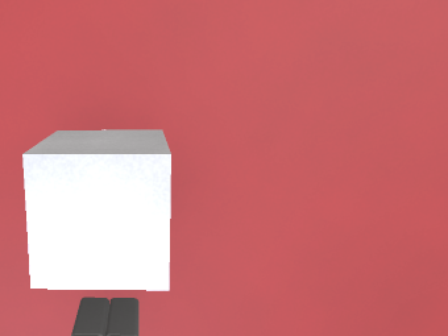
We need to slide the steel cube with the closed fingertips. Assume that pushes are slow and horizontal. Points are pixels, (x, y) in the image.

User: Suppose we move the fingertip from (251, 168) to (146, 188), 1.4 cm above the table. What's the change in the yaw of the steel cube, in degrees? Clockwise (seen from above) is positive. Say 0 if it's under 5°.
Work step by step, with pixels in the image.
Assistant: In the image, it goes mostly left.
The center of mass is at (105, 198).
The push's line passes through the center of mass.
Pushing left, through the center of mass, slides it with almost no turn.
Answer: 0
